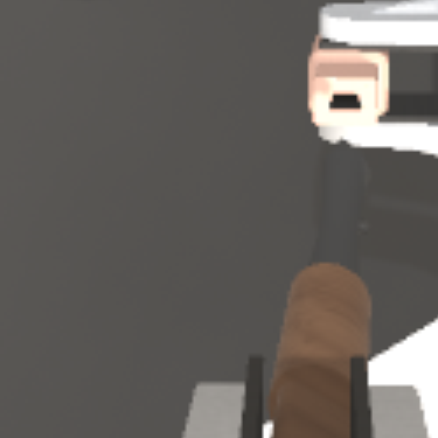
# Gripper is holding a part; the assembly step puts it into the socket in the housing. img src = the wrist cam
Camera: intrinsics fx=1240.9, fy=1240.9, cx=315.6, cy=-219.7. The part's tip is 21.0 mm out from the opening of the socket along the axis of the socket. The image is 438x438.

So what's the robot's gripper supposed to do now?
Twist the part 29 degrees counterclockwise, as seen from its tail end. Move the part 1 mm left. Then push it straight in.

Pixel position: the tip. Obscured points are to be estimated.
(348, 150)

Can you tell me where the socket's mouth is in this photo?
(345, 101)

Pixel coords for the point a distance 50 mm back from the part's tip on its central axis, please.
(325, 342)

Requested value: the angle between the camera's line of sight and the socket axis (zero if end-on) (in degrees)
16 degrees

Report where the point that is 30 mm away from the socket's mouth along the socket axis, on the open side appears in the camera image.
(334, 174)

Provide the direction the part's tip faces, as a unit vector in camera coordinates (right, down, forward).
[0.07, -0.03, 1.00]

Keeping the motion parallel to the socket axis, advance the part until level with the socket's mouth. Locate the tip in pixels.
(354, 102)

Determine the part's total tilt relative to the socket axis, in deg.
0 degrees
